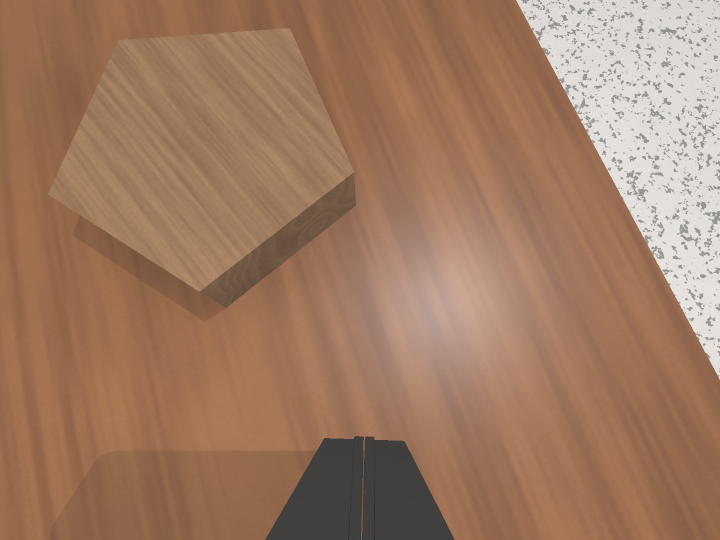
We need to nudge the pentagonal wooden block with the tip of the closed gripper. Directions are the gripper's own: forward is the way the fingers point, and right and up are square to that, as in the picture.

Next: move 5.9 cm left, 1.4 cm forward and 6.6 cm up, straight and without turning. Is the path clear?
Yes

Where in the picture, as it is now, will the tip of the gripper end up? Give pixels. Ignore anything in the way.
(60, 127)

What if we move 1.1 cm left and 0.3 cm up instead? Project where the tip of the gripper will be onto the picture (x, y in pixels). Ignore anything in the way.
(311, 456)

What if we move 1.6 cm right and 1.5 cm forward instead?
(429, 423)
